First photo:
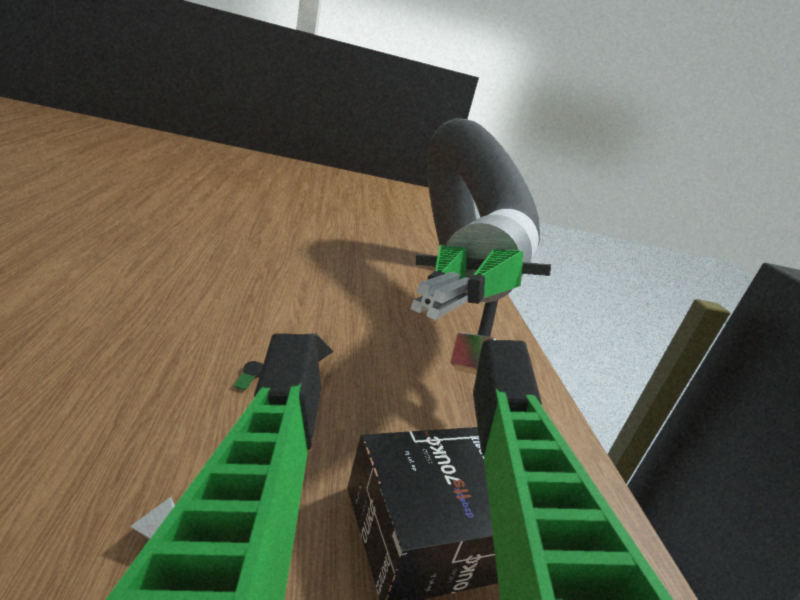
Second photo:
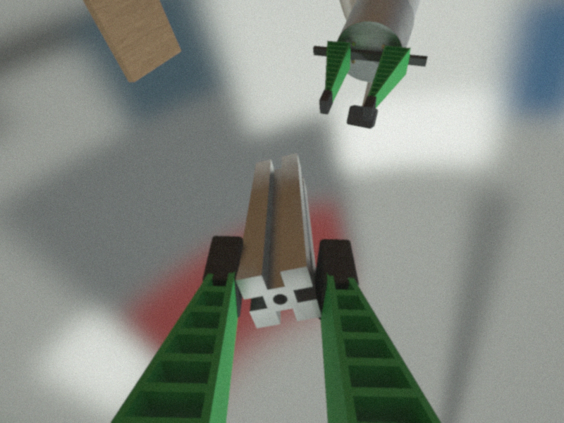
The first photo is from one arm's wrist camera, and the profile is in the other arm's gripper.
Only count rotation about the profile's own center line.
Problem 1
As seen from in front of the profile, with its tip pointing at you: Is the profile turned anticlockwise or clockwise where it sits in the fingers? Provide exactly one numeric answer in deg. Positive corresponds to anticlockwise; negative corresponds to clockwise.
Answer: -17
